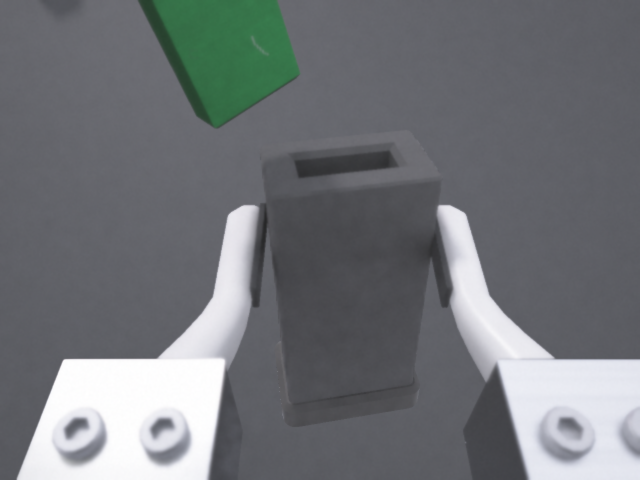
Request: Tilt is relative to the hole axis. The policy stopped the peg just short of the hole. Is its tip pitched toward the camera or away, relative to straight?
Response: Its tip is pitched away from the camera.
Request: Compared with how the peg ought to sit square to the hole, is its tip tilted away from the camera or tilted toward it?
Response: Away from the camera
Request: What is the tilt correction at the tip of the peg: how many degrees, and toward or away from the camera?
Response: 6.5° toward the camera
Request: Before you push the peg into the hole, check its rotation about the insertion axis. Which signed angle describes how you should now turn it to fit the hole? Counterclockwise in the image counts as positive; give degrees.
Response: -27.7°
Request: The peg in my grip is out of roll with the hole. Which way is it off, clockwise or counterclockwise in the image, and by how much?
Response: Counterclockwise, by 27.7°.
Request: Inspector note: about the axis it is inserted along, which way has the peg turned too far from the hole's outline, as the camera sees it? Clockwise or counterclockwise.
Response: counterclockwise
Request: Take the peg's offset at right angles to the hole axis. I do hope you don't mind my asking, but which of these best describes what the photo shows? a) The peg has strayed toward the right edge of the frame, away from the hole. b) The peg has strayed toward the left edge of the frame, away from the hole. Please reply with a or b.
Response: b
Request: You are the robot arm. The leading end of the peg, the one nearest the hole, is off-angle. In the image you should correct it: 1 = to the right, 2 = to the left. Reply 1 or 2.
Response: 2
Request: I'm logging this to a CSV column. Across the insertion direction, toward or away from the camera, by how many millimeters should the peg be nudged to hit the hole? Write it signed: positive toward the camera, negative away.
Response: 3.1
